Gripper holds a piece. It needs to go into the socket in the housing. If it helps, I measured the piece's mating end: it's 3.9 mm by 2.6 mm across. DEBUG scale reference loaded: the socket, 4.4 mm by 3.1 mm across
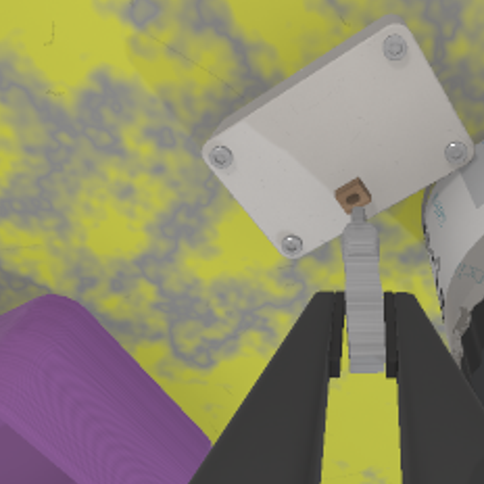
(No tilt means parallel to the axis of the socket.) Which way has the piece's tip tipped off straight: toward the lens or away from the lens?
Toward the lens, by 3°.
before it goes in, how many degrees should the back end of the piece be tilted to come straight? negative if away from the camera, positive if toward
+3°
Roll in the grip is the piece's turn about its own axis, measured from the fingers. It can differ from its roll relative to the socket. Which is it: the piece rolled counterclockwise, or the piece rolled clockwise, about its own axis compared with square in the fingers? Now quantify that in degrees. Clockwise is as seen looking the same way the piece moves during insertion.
Unclear from this view: somewhere between 33° clockwise and 7° counterclockwise. A closer look or another angle would help.
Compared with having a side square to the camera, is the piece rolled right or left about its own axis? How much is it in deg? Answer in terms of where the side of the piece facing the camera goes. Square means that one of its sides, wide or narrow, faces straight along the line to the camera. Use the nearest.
Hard to tell from this view: probably between 18° left and 23° right. I'd look again from closer, or from another side.
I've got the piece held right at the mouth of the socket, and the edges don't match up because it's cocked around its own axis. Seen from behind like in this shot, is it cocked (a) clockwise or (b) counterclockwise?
a
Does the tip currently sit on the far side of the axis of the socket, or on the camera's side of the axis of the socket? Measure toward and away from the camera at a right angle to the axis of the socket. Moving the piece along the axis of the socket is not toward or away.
Far side
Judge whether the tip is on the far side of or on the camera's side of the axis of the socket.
Far side
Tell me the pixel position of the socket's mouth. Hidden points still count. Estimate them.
(353, 199)
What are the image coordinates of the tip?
(358, 210)
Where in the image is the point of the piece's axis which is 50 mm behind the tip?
(366, 335)
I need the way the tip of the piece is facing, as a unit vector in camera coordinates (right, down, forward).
[-0.05, -0.48, 0.88]
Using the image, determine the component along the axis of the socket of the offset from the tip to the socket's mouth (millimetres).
1.7 mm
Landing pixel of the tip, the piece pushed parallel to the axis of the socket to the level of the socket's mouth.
(358, 207)
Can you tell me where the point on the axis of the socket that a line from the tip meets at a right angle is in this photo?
(352, 202)
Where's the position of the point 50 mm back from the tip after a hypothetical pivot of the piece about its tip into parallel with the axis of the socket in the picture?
(358, 326)
